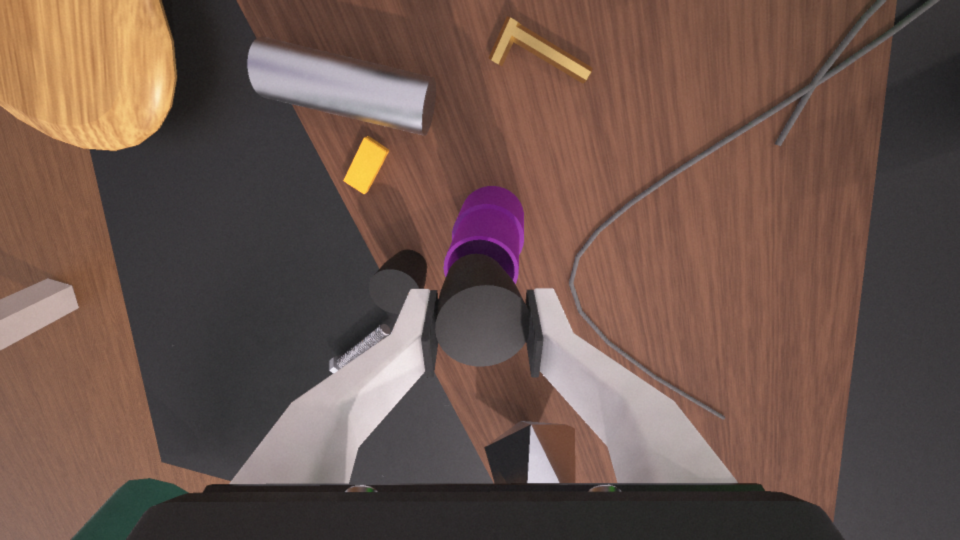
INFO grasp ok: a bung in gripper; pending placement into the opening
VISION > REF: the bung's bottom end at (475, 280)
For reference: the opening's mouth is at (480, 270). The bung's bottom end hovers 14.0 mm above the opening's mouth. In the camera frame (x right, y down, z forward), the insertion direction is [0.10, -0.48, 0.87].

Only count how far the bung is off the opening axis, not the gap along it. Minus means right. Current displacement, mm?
1 mm
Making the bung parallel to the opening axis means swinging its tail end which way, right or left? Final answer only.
Left
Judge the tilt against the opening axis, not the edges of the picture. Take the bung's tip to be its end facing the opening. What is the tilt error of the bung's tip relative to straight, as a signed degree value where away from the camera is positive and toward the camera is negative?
+6°
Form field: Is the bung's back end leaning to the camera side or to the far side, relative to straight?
The back end leans 6° to the camera side.
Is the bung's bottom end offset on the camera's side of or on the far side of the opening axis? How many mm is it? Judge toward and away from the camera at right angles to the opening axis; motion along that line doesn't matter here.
4 mm to the camera's side
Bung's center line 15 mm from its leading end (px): (479, 302)
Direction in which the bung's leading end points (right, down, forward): [-0.09, -0.42, 0.90]
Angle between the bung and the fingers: 10°
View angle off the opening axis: 29°
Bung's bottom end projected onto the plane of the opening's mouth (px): (479, 262)
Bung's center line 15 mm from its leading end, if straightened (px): (469, 304)
